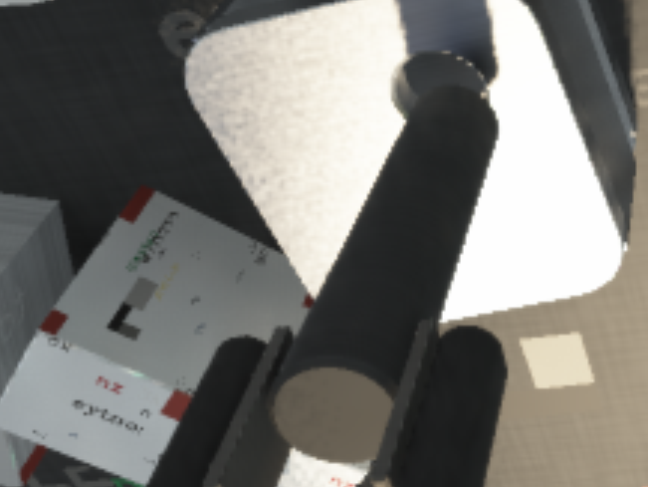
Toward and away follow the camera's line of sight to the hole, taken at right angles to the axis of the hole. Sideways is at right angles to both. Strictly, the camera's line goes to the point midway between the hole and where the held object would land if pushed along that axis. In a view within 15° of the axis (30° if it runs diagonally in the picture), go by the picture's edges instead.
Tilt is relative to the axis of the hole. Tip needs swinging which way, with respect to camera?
Toward the camera.
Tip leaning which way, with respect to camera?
Away from the camera.
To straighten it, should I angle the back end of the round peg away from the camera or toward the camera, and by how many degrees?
Away from the camera, 8 degrees
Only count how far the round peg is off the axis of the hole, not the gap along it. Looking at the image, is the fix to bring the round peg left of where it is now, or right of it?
The fix is to bring it left.
